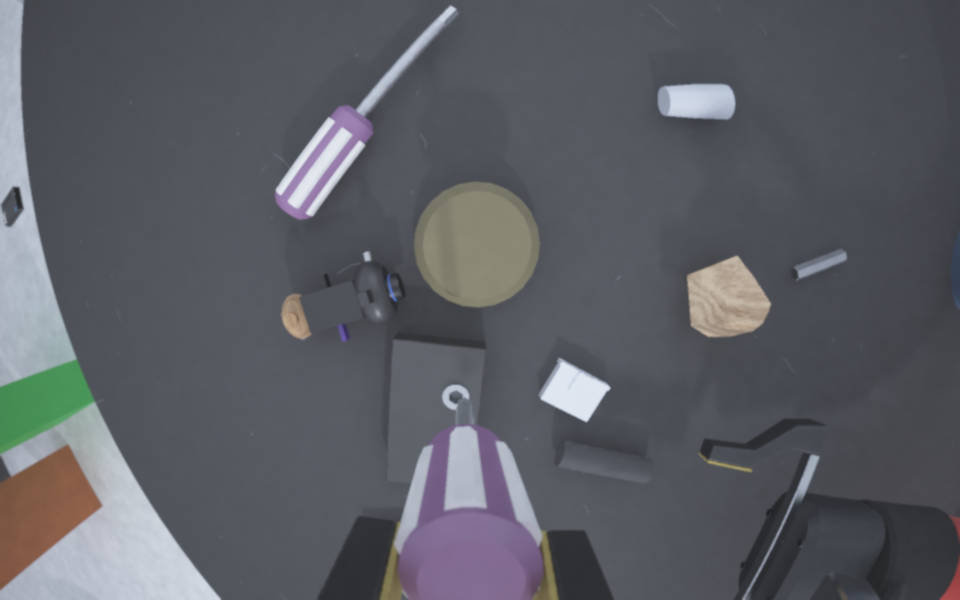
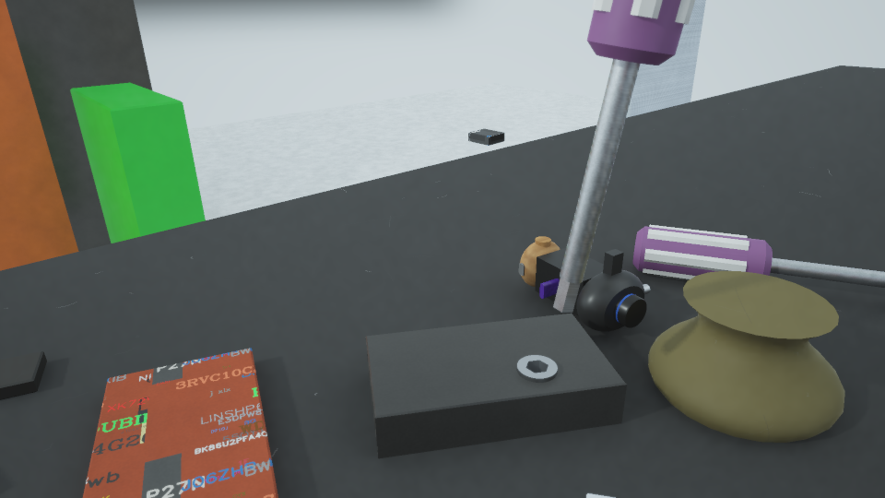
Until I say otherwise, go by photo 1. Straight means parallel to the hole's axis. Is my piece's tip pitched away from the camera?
Yes.
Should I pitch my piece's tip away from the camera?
No.
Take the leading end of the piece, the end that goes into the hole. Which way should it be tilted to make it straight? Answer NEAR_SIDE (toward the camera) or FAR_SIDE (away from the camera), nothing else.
NEAR_SIDE
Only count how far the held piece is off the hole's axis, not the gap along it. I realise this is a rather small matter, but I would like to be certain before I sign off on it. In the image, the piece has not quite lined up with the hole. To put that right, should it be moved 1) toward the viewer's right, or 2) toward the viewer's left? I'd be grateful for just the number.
2
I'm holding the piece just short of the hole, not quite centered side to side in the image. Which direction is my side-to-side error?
Rightward.
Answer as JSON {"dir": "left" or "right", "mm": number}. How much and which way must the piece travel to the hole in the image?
{"dir": "left", "mm": 4.0}
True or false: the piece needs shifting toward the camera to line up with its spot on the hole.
False
